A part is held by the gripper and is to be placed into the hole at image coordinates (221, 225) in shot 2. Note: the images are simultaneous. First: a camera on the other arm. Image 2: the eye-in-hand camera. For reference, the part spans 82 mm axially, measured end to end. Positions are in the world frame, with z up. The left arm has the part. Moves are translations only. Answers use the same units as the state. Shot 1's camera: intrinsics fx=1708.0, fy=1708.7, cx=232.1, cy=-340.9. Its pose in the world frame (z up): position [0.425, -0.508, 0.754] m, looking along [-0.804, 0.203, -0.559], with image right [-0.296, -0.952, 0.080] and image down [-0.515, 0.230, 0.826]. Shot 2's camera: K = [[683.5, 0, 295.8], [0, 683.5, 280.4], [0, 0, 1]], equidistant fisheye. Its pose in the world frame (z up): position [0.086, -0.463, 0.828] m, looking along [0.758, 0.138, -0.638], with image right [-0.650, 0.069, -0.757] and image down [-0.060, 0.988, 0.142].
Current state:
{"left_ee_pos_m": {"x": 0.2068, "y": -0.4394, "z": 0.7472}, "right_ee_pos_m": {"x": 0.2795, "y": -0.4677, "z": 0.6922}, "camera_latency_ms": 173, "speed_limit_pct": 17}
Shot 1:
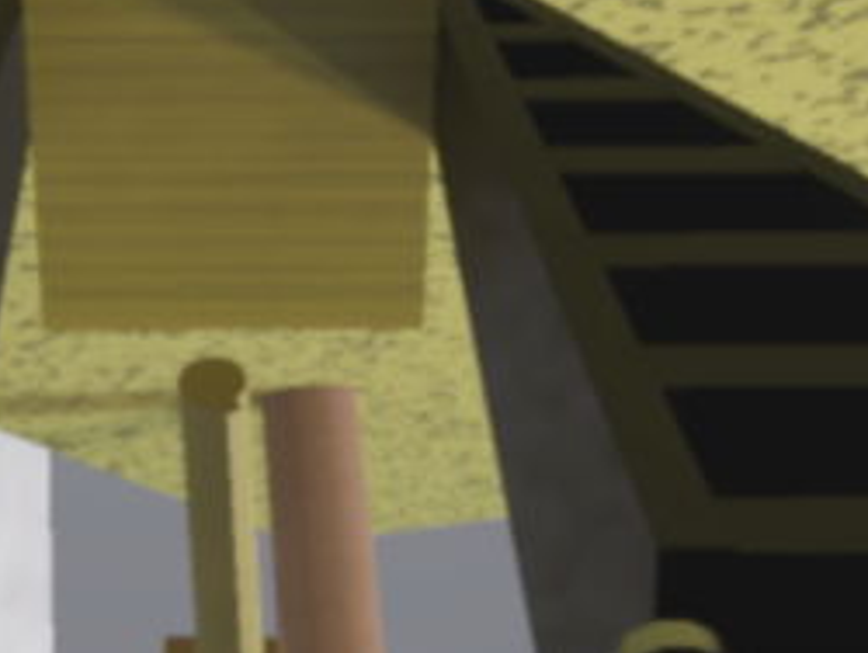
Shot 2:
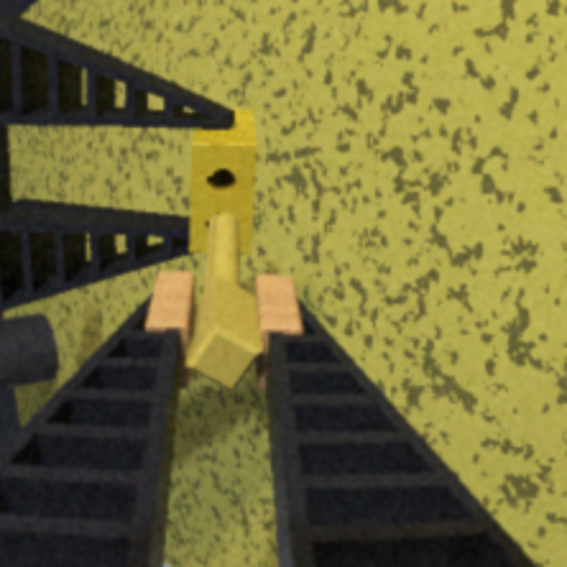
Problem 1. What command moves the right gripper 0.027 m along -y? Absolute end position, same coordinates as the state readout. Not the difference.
{"x": 0.2795, "y": -0.4947, "z": 0.6922}
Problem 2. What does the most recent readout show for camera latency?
173 ms
